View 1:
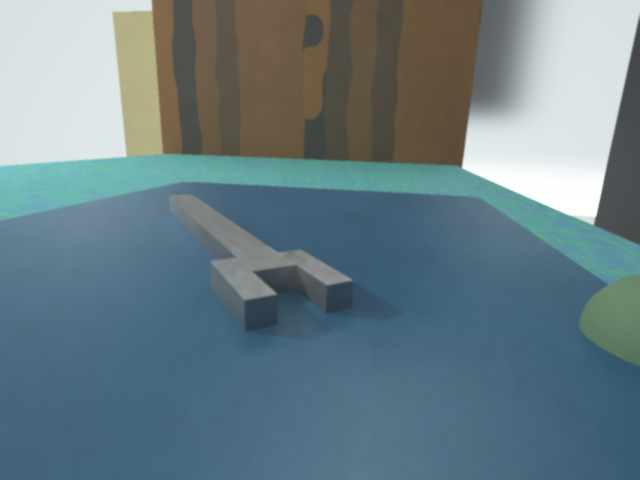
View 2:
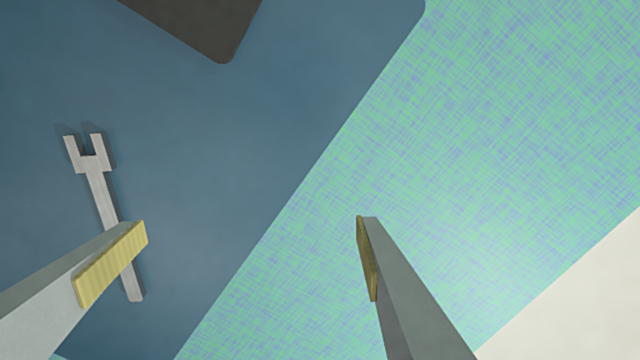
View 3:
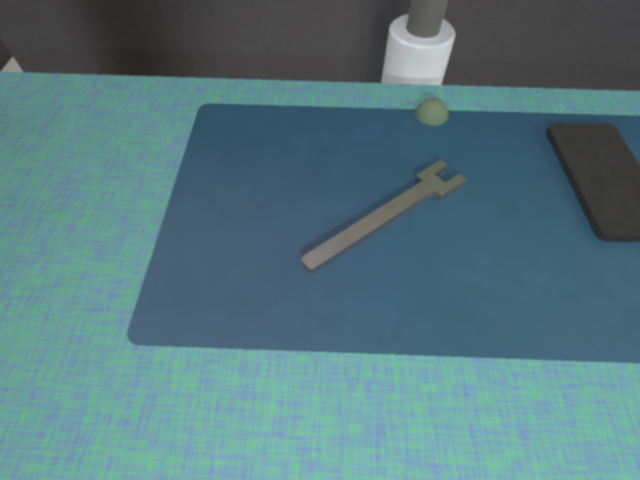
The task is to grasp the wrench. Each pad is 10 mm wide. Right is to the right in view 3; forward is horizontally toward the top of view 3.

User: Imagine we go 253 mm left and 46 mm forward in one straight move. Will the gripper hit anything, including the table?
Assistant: No.
